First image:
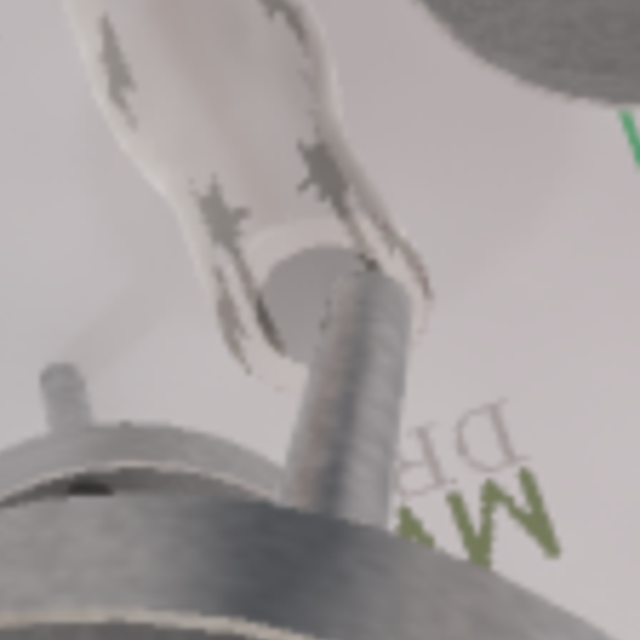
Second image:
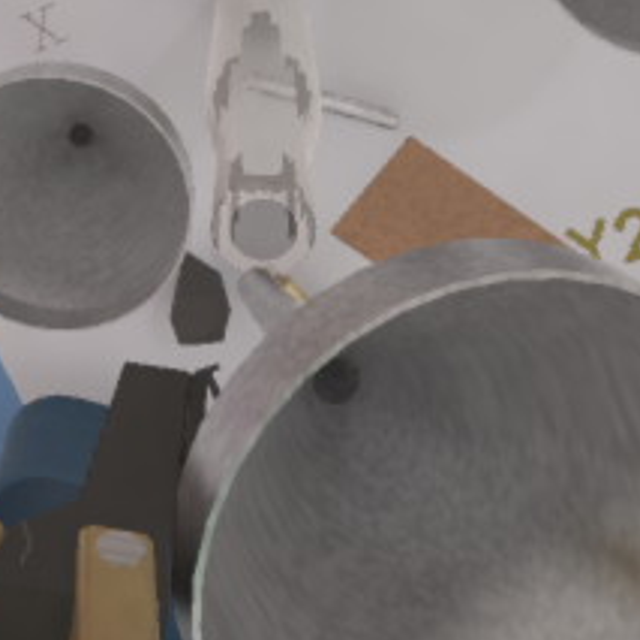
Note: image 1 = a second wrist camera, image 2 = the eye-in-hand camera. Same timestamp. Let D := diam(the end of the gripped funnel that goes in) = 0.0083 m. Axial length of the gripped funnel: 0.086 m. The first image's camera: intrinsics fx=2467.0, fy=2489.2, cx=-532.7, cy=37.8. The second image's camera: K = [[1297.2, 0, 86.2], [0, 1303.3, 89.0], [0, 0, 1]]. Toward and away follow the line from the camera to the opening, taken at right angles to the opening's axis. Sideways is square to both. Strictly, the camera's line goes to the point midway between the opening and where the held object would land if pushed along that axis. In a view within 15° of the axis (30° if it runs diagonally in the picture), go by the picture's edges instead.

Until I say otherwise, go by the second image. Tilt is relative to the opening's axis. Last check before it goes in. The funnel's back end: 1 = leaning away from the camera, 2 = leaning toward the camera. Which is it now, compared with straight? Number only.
2

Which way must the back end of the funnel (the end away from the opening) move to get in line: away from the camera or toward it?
Away from the camera

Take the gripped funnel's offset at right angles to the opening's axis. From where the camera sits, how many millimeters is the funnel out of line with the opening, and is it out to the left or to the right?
1 mm, to the left

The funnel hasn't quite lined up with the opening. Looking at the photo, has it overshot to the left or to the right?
It has overshot to the left.

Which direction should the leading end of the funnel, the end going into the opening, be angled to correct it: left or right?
right

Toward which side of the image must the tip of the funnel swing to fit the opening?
Right

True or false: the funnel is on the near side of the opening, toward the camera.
False

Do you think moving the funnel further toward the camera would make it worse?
No
